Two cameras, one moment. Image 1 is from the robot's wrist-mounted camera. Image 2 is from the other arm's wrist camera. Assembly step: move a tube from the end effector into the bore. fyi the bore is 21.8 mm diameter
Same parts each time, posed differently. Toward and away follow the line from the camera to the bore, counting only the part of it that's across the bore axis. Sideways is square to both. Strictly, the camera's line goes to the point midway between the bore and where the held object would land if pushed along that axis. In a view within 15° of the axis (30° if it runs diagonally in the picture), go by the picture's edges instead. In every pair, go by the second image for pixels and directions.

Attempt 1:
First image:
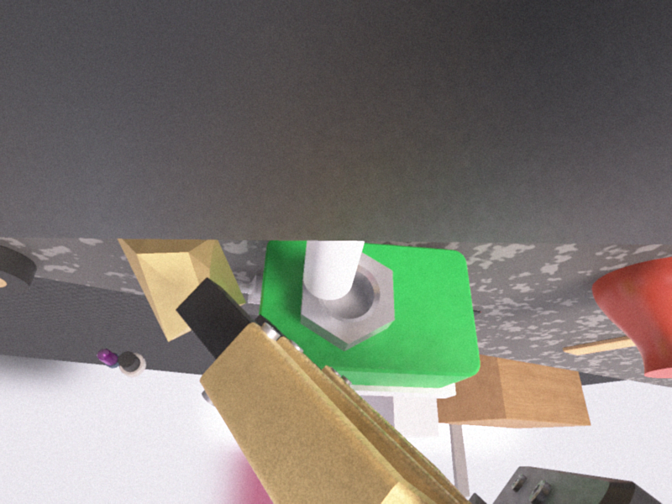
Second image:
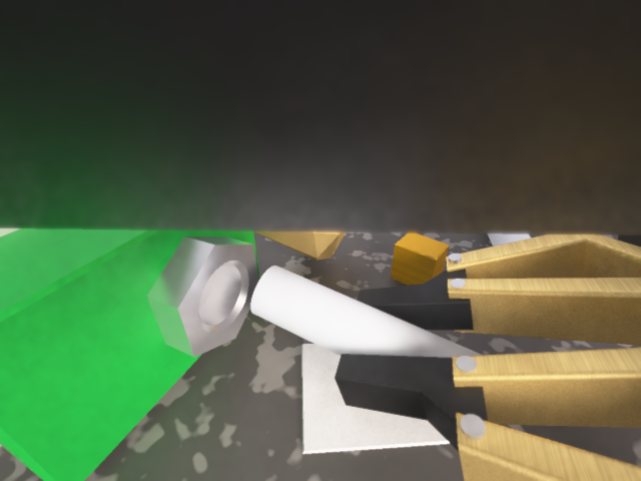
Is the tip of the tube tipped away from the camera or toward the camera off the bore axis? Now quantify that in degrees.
7 degrees toward

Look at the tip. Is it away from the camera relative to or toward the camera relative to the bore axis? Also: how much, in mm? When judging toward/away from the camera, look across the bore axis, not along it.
7.0 mm away
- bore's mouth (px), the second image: (226, 296)

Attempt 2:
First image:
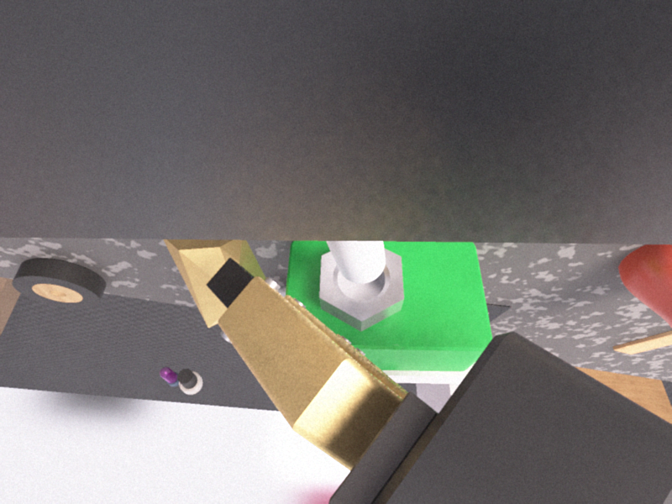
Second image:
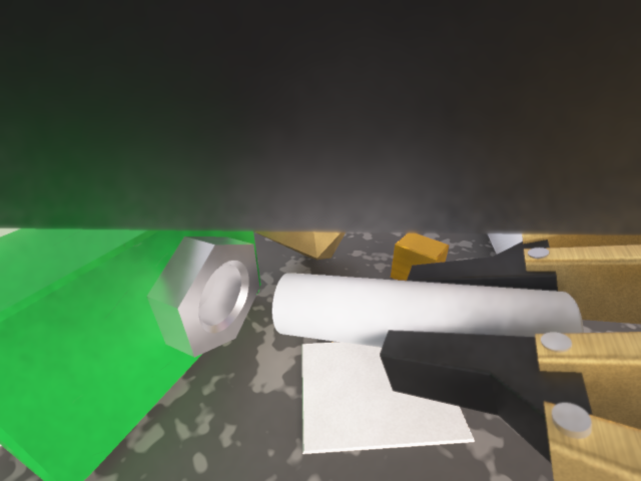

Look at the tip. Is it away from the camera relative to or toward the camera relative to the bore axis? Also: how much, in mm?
3.6 mm toward
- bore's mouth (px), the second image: (226, 296)

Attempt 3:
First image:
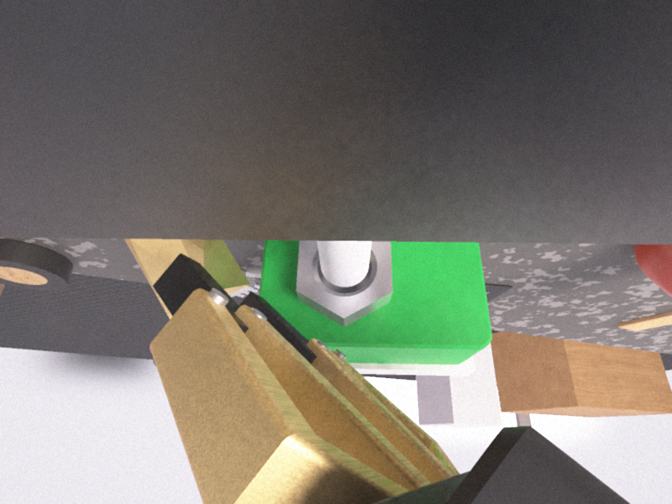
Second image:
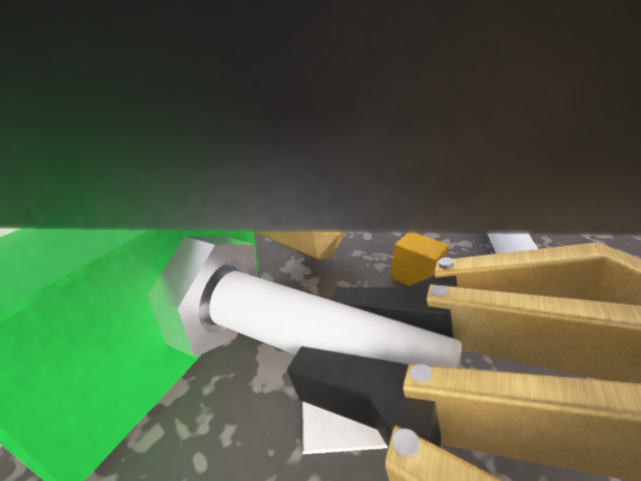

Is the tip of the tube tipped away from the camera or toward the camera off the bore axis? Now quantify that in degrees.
0 degrees

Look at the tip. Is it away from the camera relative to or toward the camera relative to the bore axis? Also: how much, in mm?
0.0 mm
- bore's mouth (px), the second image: (226, 296)

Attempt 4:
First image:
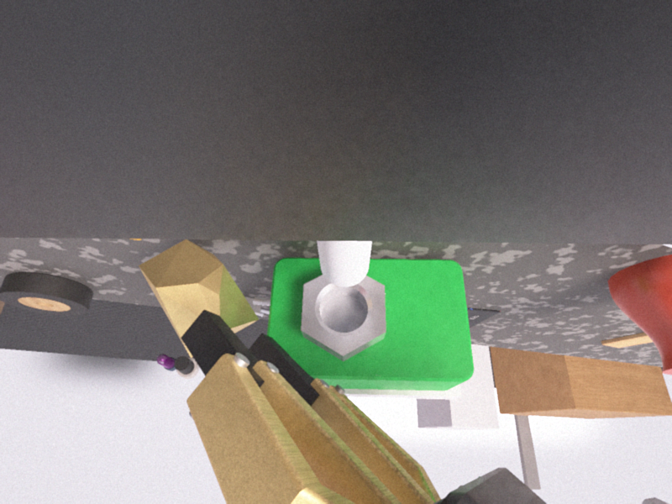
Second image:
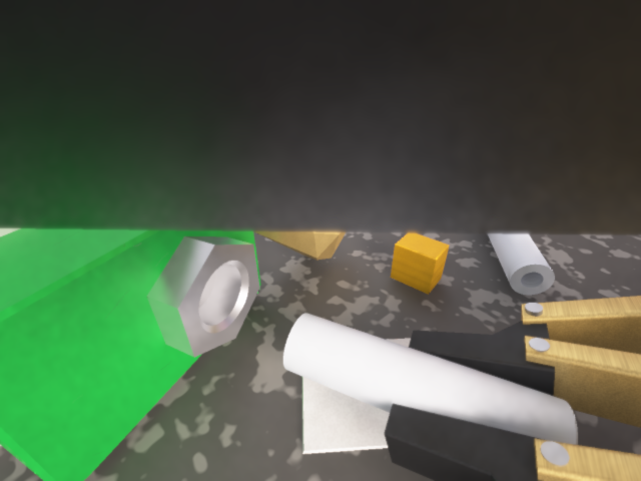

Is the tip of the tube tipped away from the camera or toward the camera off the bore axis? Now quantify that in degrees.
0 degrees

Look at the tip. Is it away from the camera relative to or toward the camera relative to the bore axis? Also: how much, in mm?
6.7 mm away
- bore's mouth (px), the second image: (226, 296)

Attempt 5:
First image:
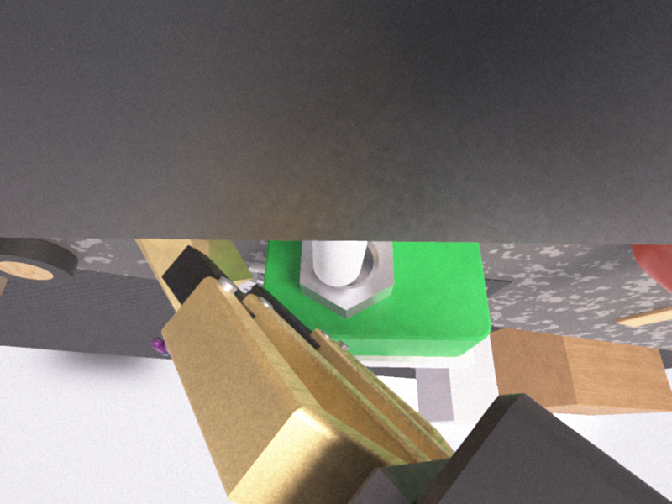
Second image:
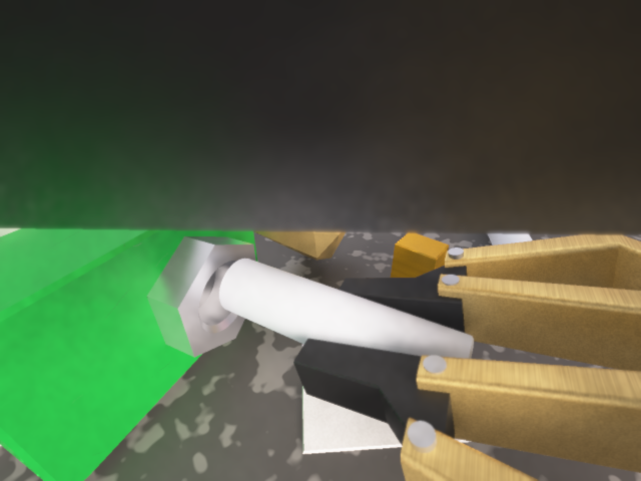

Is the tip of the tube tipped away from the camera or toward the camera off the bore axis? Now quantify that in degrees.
2 degrees away
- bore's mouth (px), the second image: (226, 296)

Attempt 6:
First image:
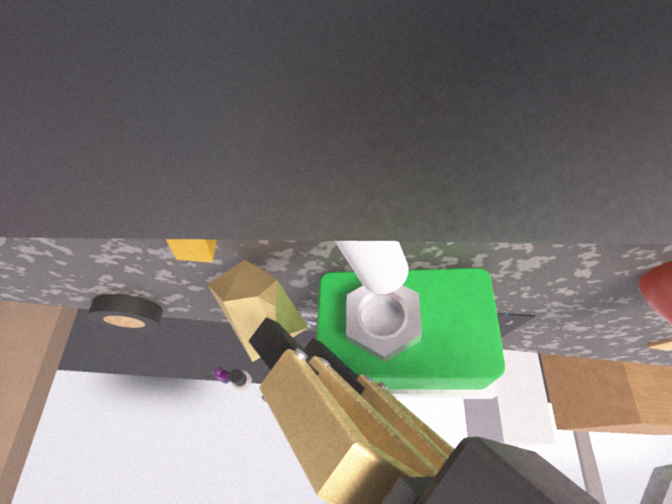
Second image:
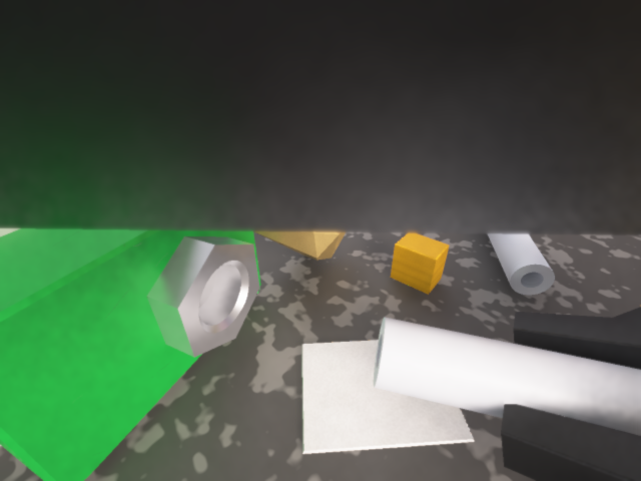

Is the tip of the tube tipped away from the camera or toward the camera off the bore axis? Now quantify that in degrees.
11 degrees toward

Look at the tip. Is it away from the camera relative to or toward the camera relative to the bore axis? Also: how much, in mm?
2.4 mm toward
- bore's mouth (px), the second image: (226, 296)
